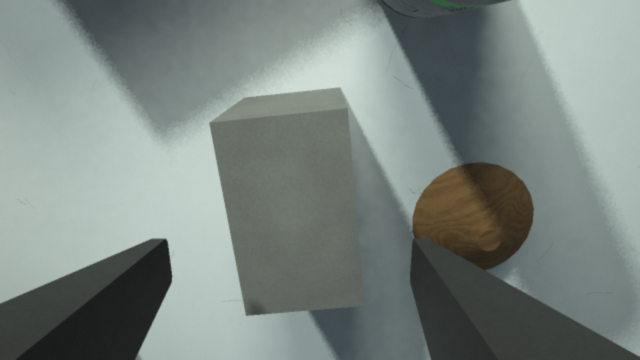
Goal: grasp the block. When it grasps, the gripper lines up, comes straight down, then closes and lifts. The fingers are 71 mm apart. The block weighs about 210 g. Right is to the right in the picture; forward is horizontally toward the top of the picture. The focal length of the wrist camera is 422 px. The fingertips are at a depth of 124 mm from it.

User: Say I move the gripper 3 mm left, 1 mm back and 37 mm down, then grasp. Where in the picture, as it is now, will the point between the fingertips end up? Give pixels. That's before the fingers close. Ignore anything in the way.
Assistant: (290, 213)

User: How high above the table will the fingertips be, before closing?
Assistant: 57 mm

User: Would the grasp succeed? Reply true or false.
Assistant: true
